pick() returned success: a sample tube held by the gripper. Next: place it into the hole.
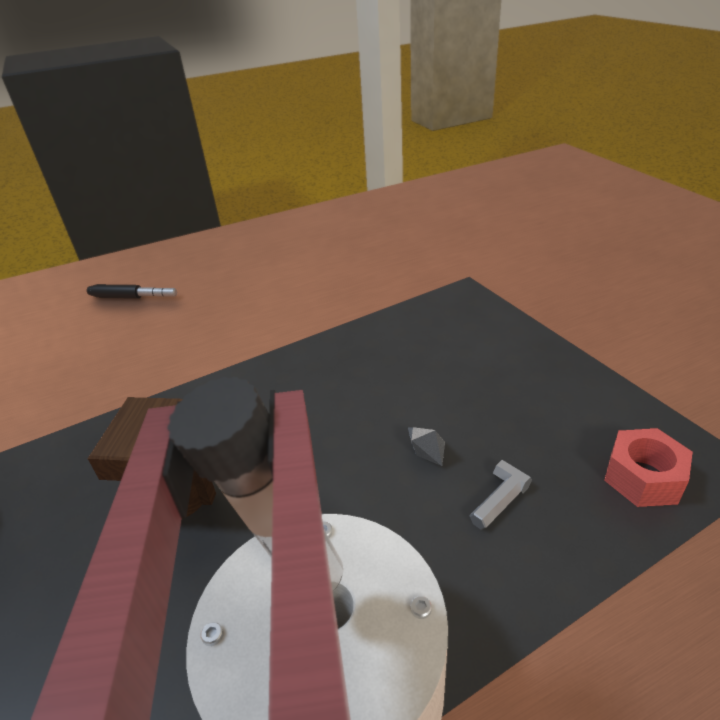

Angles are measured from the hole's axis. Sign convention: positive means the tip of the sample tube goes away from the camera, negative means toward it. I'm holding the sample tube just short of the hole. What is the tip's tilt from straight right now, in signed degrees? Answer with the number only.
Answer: 2

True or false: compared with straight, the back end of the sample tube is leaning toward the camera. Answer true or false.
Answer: true

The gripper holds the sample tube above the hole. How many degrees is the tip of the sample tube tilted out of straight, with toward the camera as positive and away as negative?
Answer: -2°

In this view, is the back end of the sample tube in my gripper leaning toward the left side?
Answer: Yes

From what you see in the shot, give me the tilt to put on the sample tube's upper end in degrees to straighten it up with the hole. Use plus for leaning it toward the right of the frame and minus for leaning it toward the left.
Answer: 11°

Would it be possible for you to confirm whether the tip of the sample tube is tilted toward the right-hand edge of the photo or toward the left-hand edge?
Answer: It is tilted toward the right-hand edge.

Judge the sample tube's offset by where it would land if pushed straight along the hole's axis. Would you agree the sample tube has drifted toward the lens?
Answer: Yes

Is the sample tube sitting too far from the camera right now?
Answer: No
